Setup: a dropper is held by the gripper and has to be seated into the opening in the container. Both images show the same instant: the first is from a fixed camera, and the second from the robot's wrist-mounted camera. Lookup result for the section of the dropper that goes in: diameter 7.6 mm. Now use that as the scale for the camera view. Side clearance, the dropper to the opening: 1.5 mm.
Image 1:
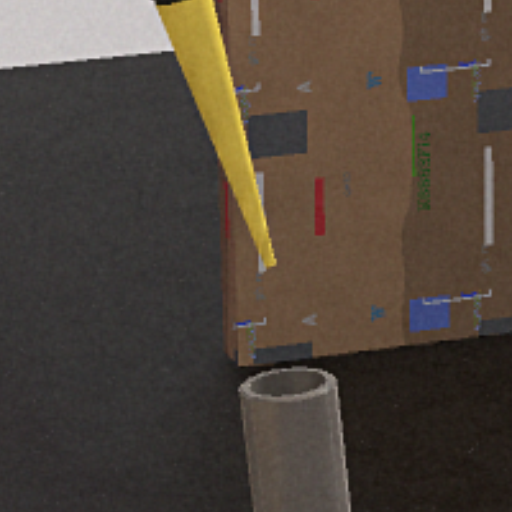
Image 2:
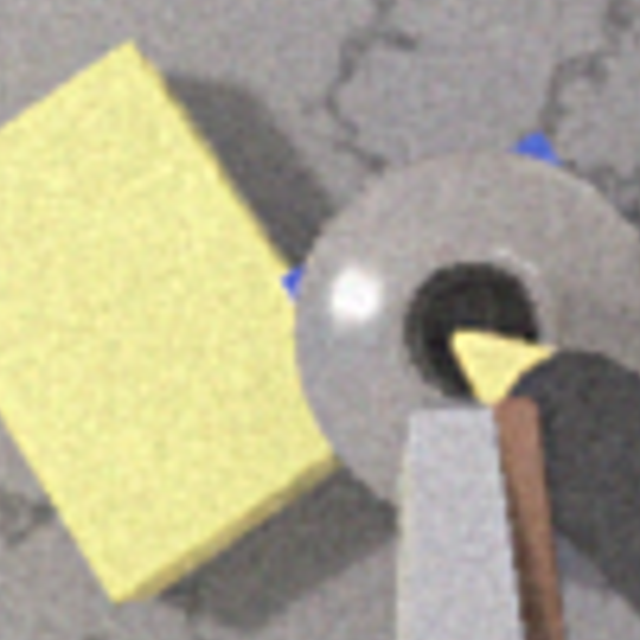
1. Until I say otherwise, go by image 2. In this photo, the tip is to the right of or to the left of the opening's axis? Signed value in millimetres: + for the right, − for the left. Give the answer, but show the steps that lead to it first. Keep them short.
Tip at [465, 342], opening at [472, 331]
Gap along the axis ≈ 16.7 mm
Pushed straight in, it lands at [468, 343]
Its miss has a component of 4.1 px to the left
Scale that way ≈ 13.14 px/mm
Offset = 4.1 / 13.14 = 0.3 mm
Final answer: -0.3
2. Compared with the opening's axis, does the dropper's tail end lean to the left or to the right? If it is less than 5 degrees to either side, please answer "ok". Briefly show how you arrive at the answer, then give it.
Tip at [465, 342]
50 mm back along its center line: [613, 461]
If it were straight, that would be at [447, 338]
The difference has a component of 162.5 px to the right
At about 20.78 px/mm, that's 162.5 / 20.78 = 7.8 mm
Its tail end leans asin(7.8 / 50) = 9° that way, so its tip points to the left
Final answer: right
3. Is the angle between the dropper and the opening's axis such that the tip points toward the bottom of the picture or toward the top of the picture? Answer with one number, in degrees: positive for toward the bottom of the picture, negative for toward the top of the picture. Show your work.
Tip at [465, 342]
50 mm back along its center line: [613, 461]
If it were straight, that would be at [447, 338]
The difference has a component of 123.0 px toward the bottom of the picture
At about 21.01 px/mm, that's 123.0 / 21.01 = 5.9 mm
Its tail end leans asin(5.9 / 50) = 7° that way, so its tip points toward the top of the picture
Final answer: -7
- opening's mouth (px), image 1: [287, 383]
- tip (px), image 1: [270, 265]
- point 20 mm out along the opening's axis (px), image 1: [271, 243]
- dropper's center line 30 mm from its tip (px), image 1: [203, 61]
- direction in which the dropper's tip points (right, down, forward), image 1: [0.32, 0.91, 0.27]
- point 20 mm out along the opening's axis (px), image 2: [468, 328]
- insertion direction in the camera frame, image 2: [0.16, 0.20, 0.97]
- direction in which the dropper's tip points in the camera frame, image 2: [0.00, 0.09, 1.00]
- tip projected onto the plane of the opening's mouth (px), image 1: [283, 381]
